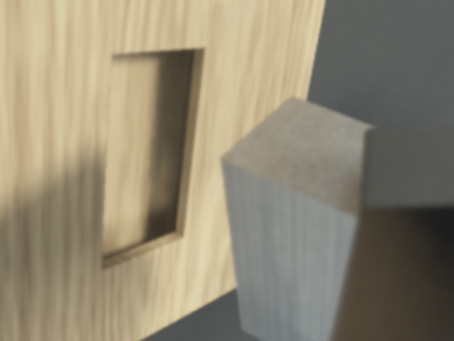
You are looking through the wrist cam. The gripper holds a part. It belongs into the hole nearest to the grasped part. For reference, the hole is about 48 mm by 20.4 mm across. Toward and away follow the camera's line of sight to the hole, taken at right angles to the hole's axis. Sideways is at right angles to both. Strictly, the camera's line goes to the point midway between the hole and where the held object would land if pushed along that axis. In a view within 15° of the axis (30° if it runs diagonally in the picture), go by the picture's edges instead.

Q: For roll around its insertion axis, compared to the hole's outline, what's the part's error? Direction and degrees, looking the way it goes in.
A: Counterclockwise 18.6°

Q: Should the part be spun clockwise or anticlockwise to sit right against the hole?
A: clockwise

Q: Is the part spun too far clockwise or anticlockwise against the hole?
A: anticlockwise

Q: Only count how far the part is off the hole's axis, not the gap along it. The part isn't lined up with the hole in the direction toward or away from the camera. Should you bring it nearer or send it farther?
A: Nearer

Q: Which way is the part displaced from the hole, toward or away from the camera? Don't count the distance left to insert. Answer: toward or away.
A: away

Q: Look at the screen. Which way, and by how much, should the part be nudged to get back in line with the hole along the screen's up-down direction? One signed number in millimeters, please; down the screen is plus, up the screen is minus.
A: +1 mm

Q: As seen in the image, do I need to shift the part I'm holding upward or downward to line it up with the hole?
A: downward

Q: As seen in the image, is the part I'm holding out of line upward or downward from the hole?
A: upward

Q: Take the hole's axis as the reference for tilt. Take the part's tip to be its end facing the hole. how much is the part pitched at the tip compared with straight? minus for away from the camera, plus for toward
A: +8.5°

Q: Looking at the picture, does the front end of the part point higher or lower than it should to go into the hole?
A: lower
